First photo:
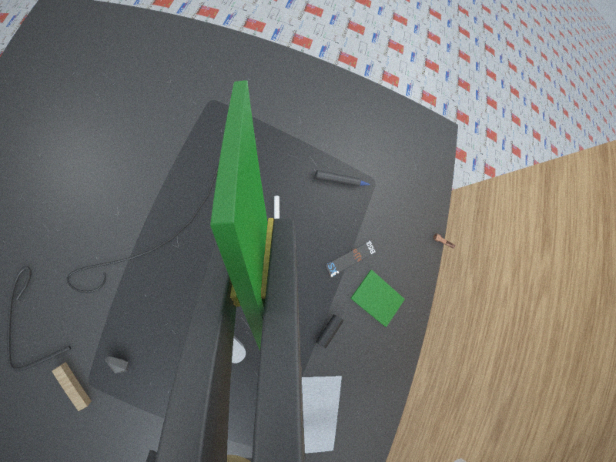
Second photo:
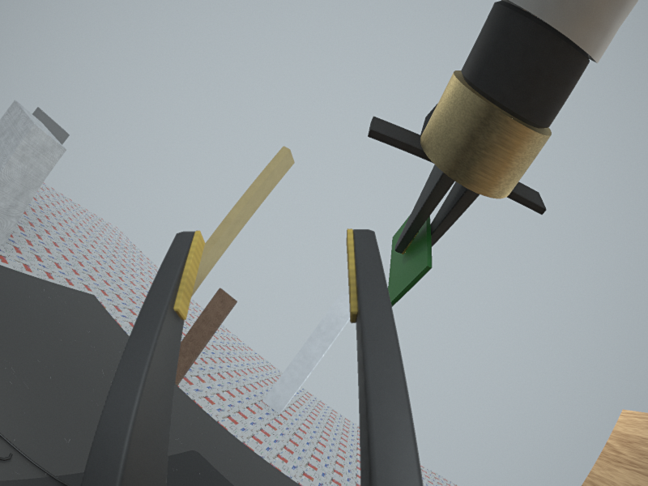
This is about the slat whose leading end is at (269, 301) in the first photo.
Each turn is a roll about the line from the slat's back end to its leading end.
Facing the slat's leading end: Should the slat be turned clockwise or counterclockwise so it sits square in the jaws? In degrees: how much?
Counterclockwise, 6°

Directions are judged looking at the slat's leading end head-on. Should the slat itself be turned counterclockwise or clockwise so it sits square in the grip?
Counterclockwise

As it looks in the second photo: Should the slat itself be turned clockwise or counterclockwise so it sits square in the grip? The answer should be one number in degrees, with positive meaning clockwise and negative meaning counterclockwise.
-6
